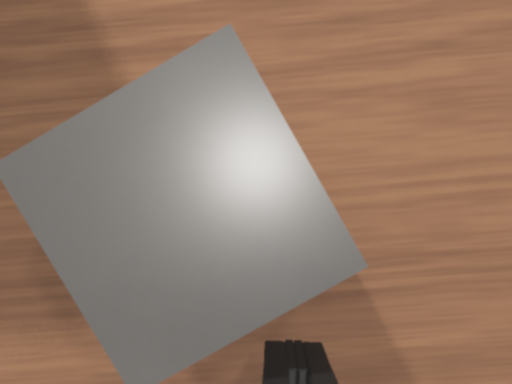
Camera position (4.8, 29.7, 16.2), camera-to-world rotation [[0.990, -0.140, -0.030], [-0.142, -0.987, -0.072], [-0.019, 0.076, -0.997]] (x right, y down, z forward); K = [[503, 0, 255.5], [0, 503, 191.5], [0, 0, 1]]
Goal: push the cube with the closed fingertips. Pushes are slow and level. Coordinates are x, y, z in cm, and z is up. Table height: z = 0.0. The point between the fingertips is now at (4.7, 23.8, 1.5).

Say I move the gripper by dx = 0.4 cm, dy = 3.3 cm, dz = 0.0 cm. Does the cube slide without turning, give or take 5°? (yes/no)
no
